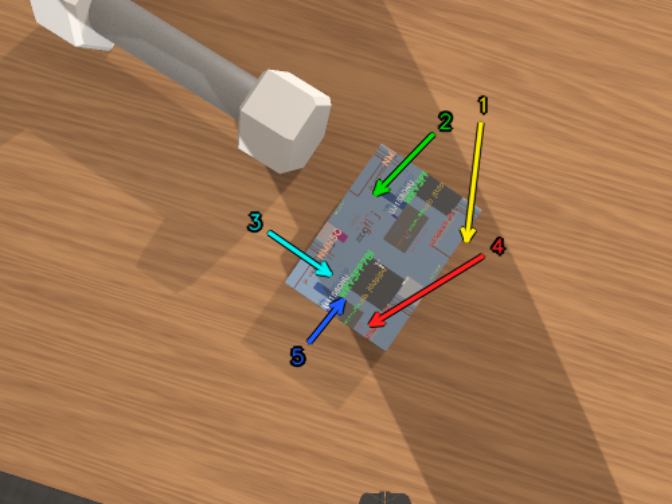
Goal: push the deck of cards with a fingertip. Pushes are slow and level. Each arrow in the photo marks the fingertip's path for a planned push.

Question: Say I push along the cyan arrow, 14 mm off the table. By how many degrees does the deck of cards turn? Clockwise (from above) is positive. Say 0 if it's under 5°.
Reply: -18
